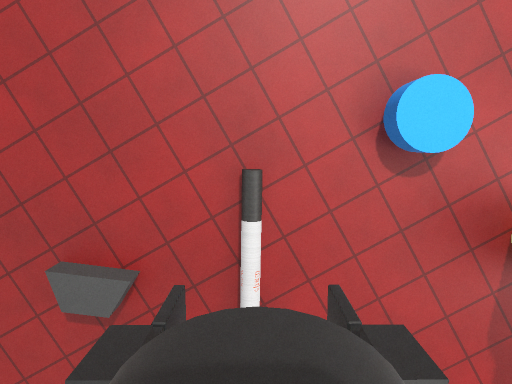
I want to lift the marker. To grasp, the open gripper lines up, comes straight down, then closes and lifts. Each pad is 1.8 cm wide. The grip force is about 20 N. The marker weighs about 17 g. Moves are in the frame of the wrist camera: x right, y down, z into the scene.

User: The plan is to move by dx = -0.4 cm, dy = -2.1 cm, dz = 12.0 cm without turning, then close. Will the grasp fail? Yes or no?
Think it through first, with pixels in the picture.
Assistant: Open fingertips: (211, 230) and (291, 230)
Their height above the table: 0.8 cm
Way in: clear.
The fingers overlap it by 0.9 cm from their tips.
Width at the pads: 1.6 cm
Once gripped, the pads press on it head-on.
Weight: about 17 g
Center of mass: (250, 255), 2.1 cm horizontally from the middle of where it's gripped
The pads can hold that.
Answer: No

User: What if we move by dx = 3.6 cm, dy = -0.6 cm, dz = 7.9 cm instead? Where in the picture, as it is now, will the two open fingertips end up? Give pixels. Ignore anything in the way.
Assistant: (262, 258) and (356, 258)

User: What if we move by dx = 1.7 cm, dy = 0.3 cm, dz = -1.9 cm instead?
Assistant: (217, 330) and (378, 330)

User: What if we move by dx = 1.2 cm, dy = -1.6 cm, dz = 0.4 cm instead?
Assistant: (213, 268) and (350, 268)

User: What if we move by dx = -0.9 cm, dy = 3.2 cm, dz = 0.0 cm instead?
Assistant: (167, 377) and (308, 377)
